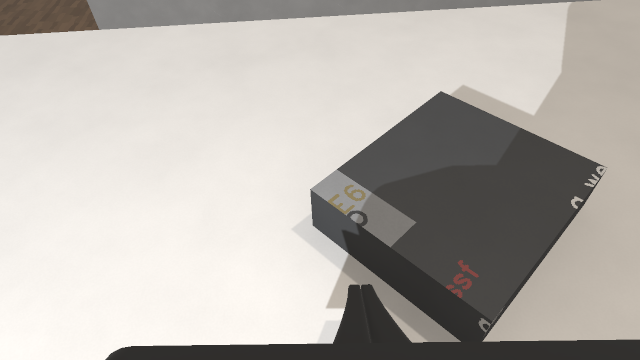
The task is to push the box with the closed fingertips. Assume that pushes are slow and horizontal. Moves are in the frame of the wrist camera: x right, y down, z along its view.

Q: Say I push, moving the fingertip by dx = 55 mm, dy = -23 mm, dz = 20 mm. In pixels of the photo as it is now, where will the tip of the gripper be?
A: (495, 233)

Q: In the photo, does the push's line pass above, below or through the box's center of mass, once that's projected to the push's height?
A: Below it

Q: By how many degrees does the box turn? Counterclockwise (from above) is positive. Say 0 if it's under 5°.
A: 25
